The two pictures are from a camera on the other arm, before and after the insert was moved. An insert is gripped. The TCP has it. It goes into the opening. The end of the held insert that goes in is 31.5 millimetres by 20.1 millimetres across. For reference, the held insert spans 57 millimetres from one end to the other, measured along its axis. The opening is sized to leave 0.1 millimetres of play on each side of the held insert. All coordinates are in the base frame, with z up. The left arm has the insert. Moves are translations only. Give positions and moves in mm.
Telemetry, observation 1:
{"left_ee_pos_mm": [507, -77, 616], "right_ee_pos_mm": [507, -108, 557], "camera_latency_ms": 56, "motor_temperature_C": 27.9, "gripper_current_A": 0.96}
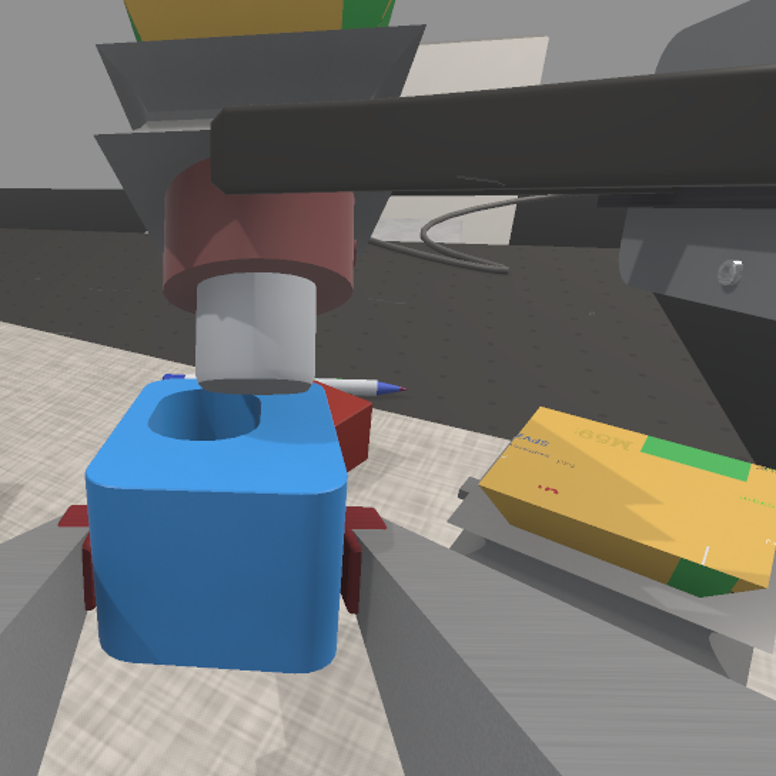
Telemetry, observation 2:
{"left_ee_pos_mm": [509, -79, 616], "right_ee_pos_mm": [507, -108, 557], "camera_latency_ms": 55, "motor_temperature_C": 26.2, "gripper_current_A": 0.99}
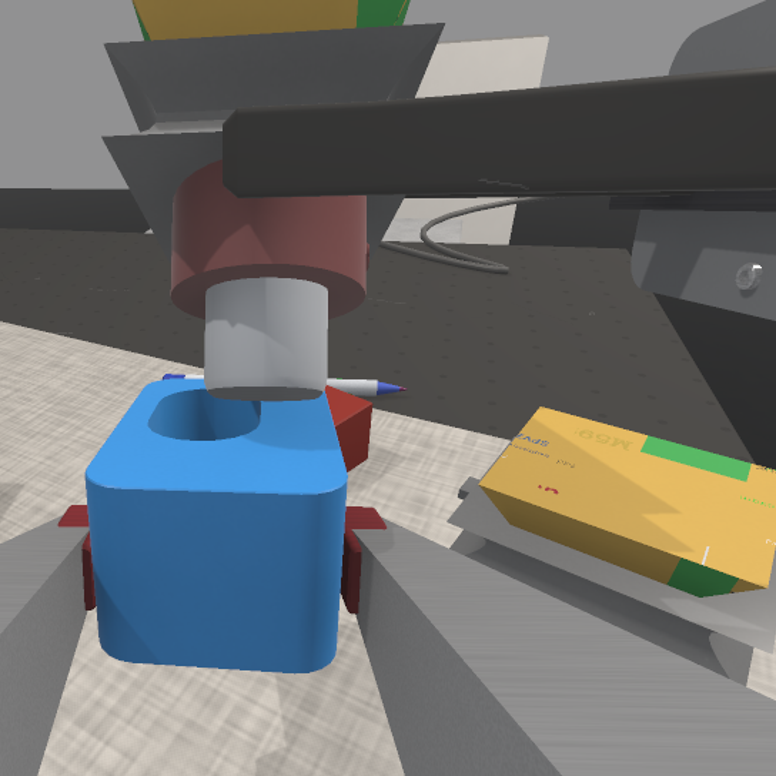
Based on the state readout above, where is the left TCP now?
[509, -79, 616]
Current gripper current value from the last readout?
0.99 A
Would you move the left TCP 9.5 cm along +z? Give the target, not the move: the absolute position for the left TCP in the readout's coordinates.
[509, -79, 711]
